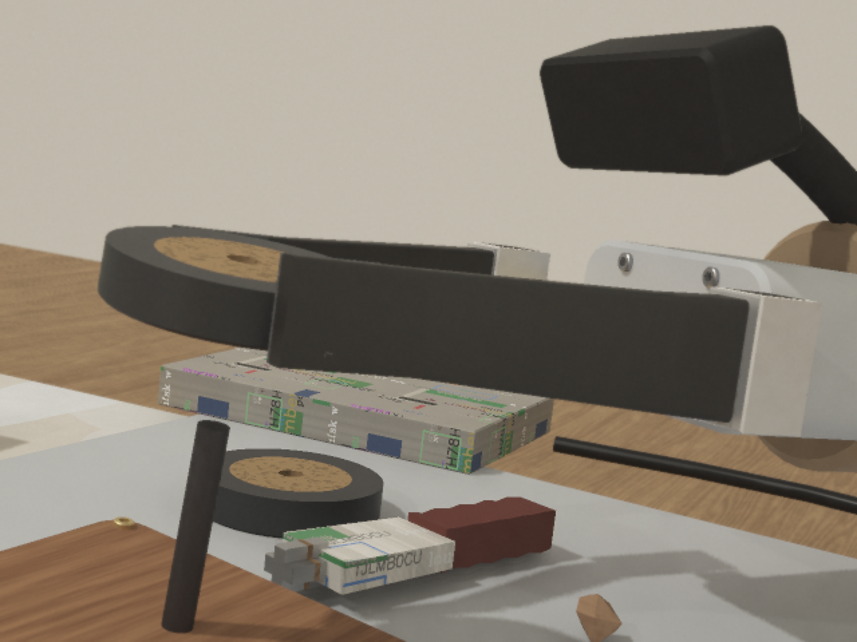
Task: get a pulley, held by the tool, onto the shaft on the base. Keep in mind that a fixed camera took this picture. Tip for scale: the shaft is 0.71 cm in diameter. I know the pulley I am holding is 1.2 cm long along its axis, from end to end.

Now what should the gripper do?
It's lined up and straight, so guide it straight on.
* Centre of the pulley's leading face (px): [234, 313]
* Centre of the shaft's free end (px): [213, 425]
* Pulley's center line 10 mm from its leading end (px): [242, 267]
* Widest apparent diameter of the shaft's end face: 33 px
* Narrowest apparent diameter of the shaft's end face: 10 px
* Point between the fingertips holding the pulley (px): [220, 289]
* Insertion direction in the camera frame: [-0.20, 0.96, 0.20]
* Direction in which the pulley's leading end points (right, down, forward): [-0.20, 0.96, 0.20]
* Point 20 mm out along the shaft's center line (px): [229, 336]
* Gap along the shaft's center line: 25 mm
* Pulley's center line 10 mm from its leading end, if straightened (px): [242, 267]
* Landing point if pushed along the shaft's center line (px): [214, 425]
